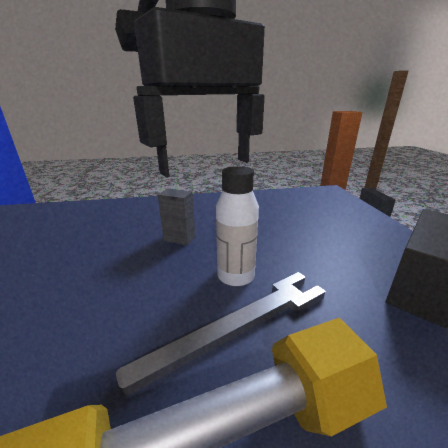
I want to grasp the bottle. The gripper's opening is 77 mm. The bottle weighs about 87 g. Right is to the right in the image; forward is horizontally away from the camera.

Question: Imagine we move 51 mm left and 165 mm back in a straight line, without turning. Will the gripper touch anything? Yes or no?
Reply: No
